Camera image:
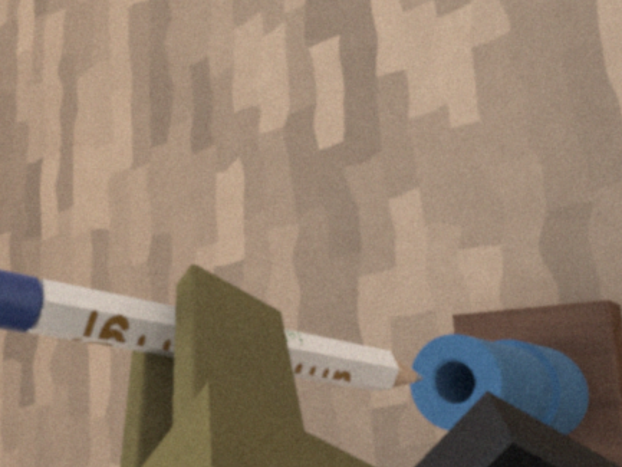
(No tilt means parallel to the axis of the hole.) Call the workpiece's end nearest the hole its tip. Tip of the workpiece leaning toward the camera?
Yes
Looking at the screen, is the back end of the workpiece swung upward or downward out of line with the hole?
upward
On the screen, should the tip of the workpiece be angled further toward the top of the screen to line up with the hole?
Yes
